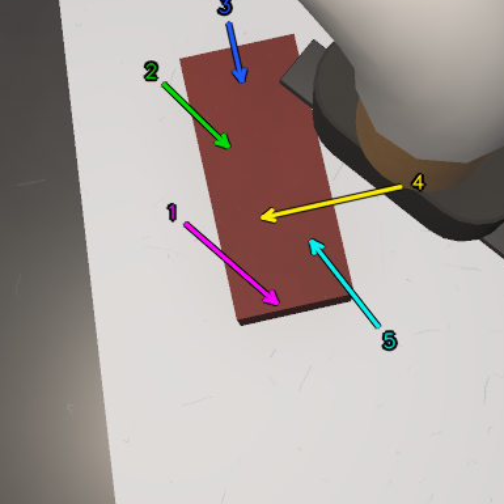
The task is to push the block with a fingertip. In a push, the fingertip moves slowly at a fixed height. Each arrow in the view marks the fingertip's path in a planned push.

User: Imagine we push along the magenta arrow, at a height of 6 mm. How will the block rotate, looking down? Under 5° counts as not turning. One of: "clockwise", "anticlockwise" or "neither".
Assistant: anticlockwise
